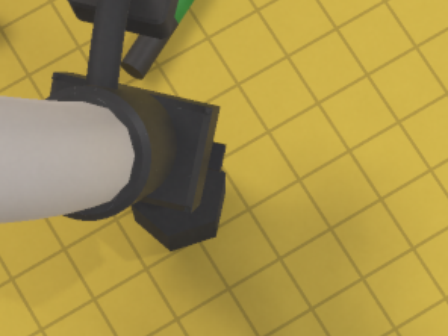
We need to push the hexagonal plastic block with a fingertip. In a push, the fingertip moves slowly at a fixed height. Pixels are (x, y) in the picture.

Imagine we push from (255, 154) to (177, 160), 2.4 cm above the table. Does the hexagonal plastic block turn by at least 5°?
Yes
